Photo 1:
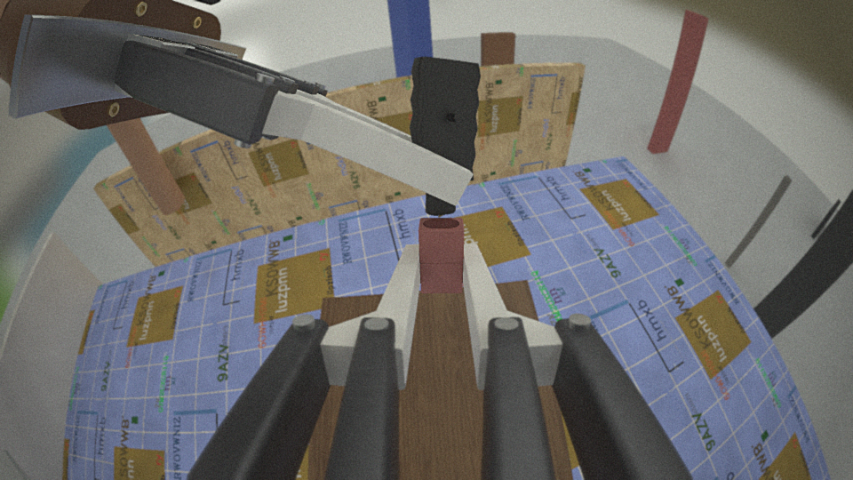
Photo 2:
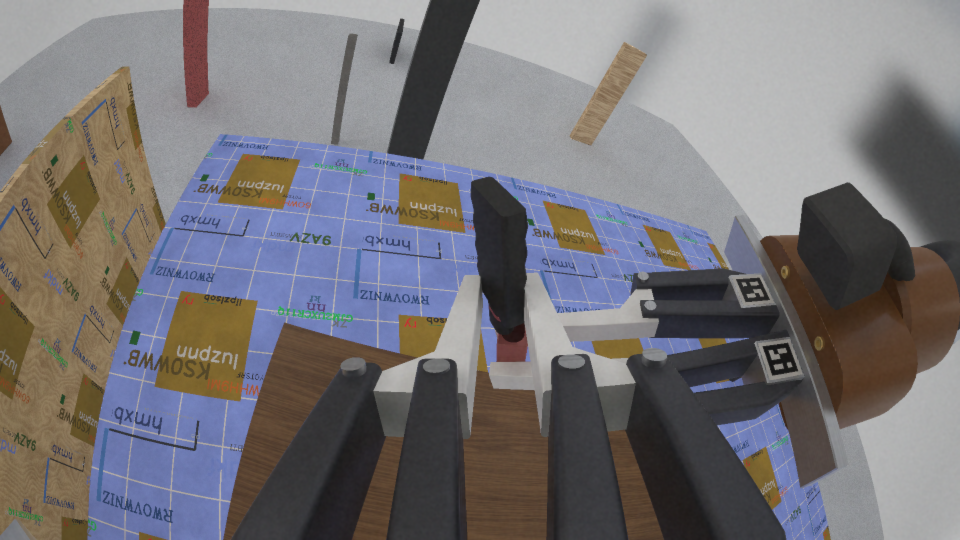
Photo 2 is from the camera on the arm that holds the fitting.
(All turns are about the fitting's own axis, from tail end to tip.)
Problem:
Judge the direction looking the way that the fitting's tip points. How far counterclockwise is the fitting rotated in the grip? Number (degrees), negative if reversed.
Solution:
24
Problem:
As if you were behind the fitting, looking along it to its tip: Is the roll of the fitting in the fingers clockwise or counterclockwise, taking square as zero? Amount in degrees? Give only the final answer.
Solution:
counterclockwise, 24 degrees
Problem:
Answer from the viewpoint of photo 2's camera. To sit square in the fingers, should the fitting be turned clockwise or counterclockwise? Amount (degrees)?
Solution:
clockwise, 24 degrees
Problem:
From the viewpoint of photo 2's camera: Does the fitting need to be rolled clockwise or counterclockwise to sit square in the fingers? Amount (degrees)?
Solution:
clockwise, 24 degrees
